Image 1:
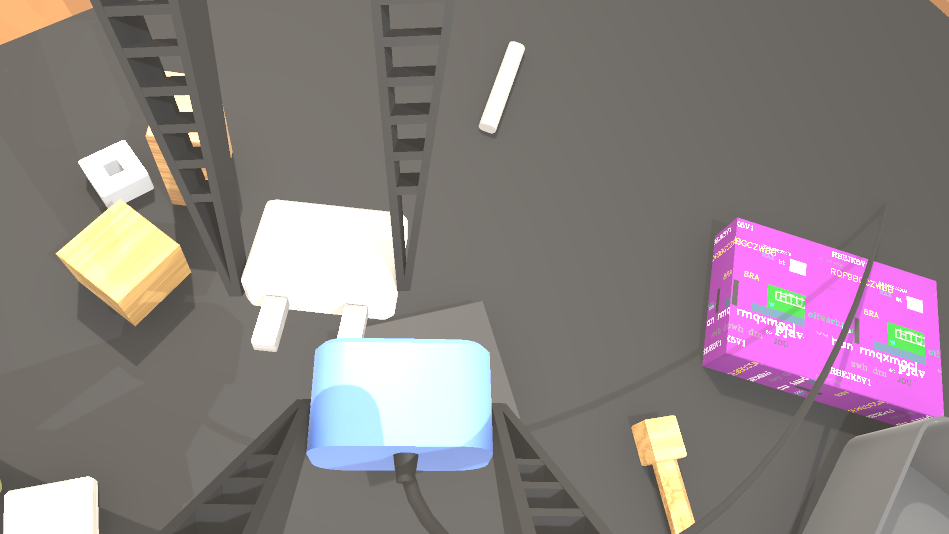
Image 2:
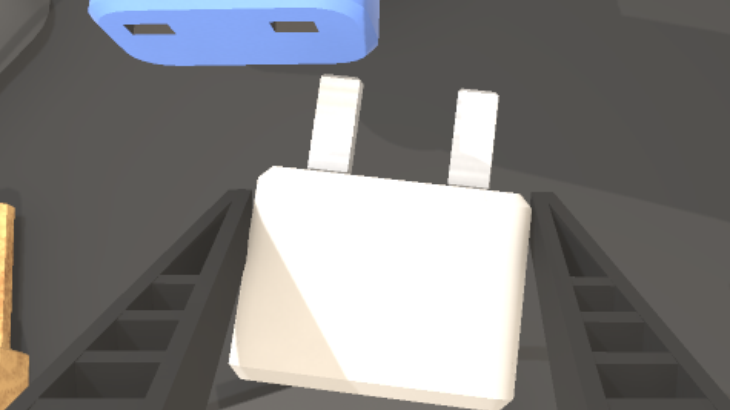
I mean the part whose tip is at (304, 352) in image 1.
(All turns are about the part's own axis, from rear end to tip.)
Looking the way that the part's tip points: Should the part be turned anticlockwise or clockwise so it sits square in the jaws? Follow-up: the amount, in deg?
5 deg clockwise
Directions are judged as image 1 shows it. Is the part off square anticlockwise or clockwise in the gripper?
clockwise
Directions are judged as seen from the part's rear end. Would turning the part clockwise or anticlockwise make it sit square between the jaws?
clockwise
